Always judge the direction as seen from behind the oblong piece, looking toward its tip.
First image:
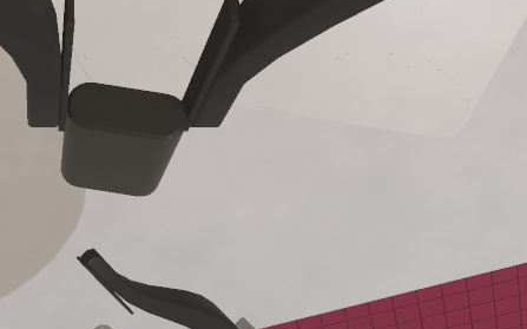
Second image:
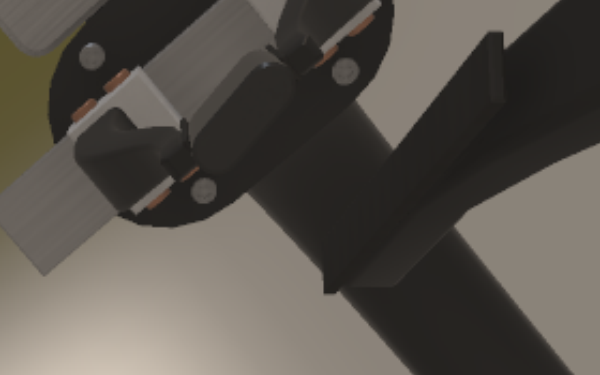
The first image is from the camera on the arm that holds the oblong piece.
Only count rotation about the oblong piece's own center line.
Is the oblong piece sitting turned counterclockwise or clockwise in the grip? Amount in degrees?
Clockwise, 9 degrees
